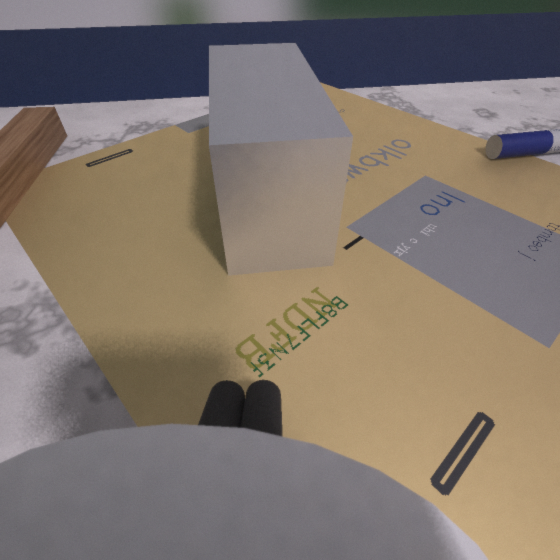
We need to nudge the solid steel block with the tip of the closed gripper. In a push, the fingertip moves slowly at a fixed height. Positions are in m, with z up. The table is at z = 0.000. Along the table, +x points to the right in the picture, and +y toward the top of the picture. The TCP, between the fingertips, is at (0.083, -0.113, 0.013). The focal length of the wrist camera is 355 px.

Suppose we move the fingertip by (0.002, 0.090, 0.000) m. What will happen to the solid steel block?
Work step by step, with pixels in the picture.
The push goes from (245, 402) to (262, 228).
In the picture, it goes mostly up.
The center of mass is at (265, 145). Projected to the push's height, it's at (266, 178).
The push's line passes through the center of mass.
Pushing up, through the center of mass, slides it with almost no turn.
Answer: It slides along with almost no turn.

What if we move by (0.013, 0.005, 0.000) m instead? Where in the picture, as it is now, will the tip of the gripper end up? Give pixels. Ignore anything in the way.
(286, 387)
